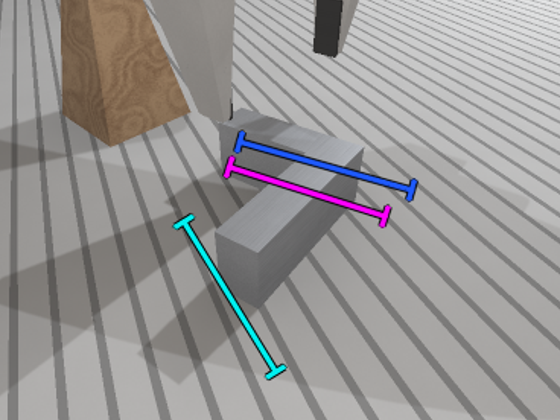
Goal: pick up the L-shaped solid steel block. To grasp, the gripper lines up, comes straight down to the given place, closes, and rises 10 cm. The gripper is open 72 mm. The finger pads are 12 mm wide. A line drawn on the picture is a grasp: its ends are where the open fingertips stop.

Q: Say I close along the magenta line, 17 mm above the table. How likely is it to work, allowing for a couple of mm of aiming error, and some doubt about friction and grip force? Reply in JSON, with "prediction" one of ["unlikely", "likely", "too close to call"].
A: {"prediction": "likely"}
